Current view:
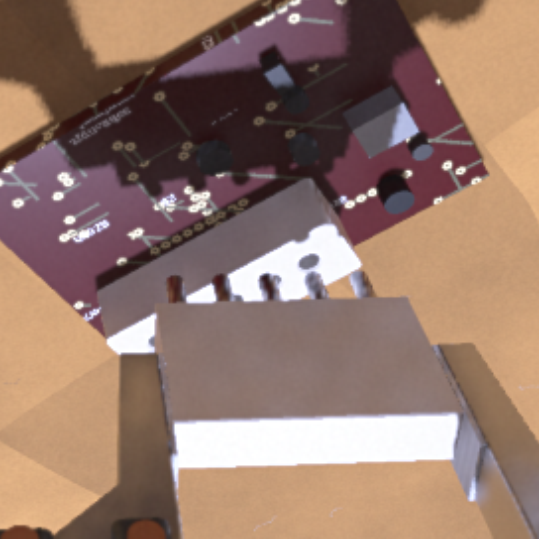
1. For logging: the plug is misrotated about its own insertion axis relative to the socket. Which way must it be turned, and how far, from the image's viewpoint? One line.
counterclockwise 33 degrees
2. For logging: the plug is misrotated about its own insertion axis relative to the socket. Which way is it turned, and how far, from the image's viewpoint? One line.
clockwise 33 degrees
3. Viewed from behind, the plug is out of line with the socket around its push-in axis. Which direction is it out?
Clockwise
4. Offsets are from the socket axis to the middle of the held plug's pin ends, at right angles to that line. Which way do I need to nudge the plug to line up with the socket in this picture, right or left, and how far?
Left, 7.0 mm
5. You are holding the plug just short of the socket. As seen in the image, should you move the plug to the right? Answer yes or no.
No
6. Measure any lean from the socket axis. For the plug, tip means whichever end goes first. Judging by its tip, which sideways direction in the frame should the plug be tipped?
Left
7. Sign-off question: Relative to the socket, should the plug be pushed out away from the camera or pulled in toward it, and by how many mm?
Out away from the camera, 11.2 mm
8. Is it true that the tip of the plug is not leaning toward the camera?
Yes
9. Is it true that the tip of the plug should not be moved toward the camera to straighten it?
No
